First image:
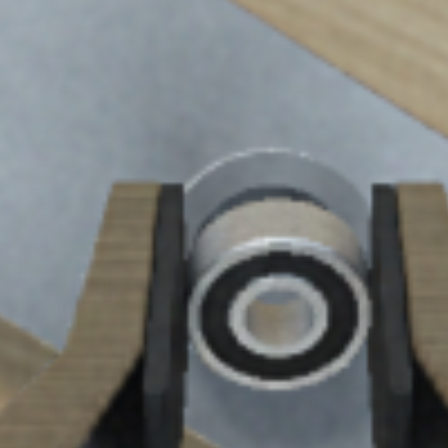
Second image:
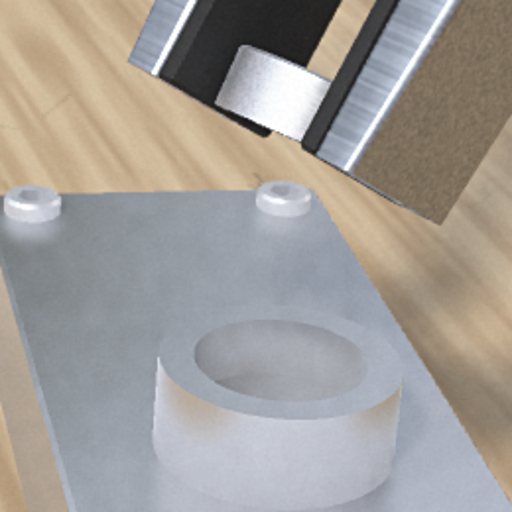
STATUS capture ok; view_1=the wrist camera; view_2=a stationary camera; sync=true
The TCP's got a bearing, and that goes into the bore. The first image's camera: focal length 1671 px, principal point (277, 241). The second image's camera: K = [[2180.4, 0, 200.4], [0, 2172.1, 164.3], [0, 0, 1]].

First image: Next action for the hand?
Swing the bearing's back end 29° up in the image, pivoting on its leading end. Shift the bearing 1 mm right and 2 mm down in the image. Then slide it straight in.
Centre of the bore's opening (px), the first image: (272, 268)
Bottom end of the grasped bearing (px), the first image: (276, 276)
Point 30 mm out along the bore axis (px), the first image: (287, 305)
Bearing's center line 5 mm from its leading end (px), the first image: (278, 310)
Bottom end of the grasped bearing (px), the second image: (294, 139)
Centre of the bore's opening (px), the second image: (281, 359)
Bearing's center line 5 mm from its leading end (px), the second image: (317, 89)
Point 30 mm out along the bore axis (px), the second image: (308, 66)
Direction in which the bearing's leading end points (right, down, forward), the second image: [-0.41, 0.91, 0.02]
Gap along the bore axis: 23 mm
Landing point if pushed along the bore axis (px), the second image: (273, 366)
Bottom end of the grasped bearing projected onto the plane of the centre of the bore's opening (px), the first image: (265, 251)
